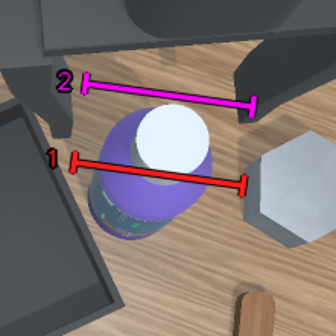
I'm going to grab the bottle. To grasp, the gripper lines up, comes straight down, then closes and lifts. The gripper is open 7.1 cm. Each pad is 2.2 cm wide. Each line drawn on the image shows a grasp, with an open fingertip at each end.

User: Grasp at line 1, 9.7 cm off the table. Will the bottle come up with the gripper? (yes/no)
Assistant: yes
